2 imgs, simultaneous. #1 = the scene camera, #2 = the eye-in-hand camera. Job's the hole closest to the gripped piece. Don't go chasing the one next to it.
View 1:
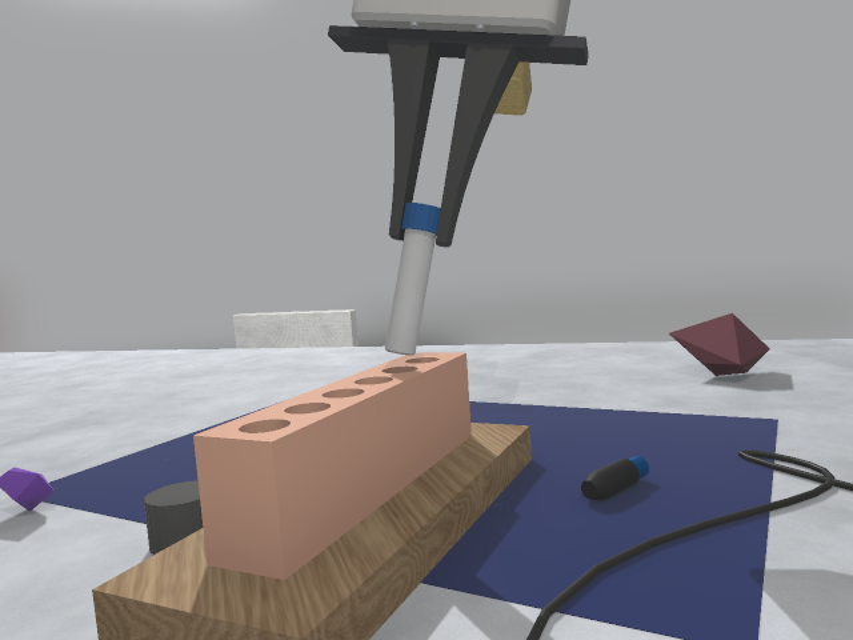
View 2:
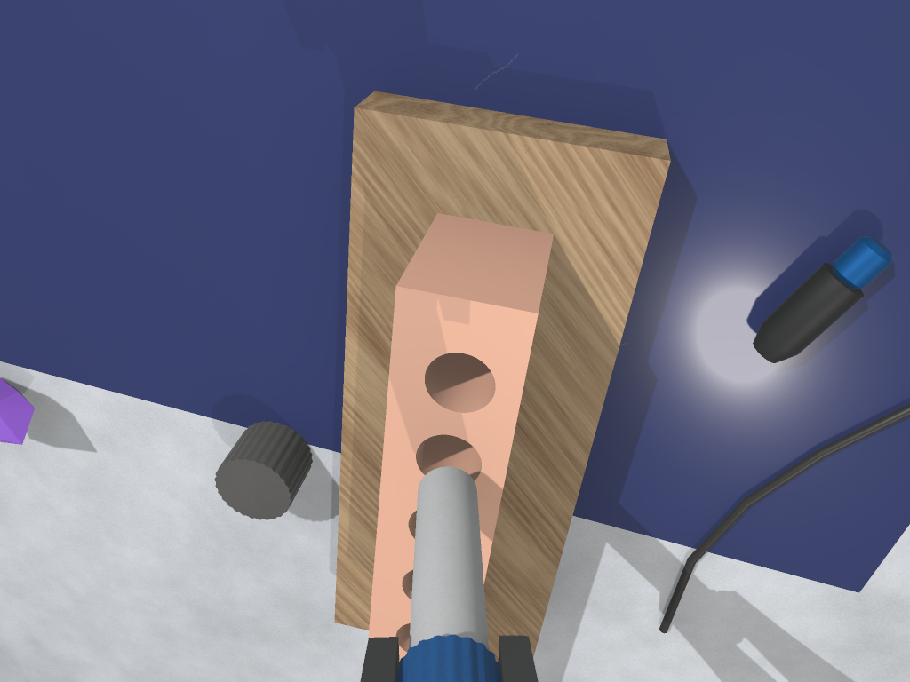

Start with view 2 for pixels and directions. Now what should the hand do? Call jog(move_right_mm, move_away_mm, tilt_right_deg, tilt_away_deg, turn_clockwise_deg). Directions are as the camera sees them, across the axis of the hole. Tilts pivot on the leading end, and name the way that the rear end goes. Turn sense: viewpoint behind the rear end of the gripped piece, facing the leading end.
jog(-1.9, -1.8, -9, 11, 0)
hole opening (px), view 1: [399, 369]
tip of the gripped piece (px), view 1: [399, 353]
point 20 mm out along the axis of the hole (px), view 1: [396, 332]
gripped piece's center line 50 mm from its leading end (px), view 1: [416, 258]
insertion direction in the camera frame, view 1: [0.07, 0.99, 0.11]
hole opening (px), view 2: [448, 461]
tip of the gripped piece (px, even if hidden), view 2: [447, 489]
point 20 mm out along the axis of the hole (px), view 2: [433, 511]
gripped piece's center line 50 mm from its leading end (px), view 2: [448, 623]
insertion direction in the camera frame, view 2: [0.19, -0.51, 0.84]
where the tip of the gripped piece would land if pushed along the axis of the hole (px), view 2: [453, 467]
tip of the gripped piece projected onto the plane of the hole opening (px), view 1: [400, 370]
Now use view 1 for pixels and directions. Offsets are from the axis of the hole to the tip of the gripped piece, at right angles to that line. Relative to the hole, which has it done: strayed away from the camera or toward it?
toward
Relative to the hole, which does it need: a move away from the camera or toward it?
away
